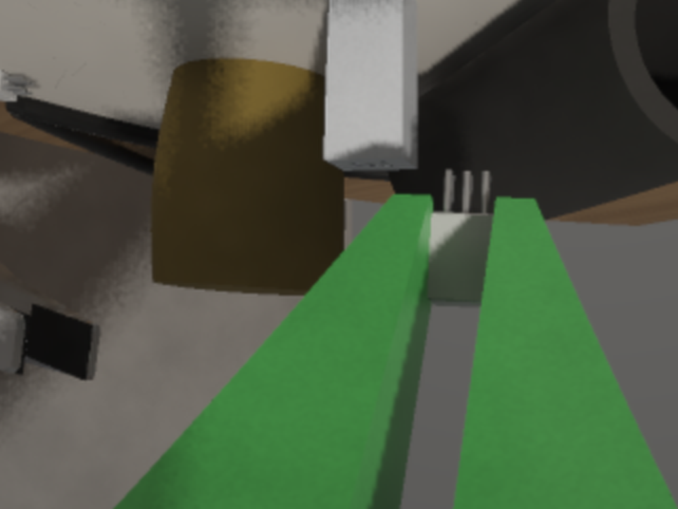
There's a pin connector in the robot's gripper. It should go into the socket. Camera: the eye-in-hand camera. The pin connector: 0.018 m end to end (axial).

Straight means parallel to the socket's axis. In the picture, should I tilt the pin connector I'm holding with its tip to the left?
Yes
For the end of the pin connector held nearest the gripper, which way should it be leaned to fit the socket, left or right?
right
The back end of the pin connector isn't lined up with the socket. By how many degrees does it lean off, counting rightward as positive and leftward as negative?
-4°
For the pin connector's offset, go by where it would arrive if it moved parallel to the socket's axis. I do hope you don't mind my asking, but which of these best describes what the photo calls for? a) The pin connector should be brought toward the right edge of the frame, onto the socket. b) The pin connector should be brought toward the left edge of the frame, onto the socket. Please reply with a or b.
b
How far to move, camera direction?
25.9 mm away from the camera.
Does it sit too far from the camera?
No.
